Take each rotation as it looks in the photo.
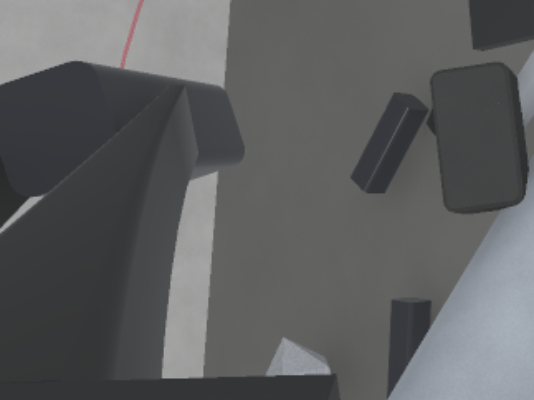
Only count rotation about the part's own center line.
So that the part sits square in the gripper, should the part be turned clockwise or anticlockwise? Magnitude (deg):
17 degrees clockwise
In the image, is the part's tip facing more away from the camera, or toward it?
away
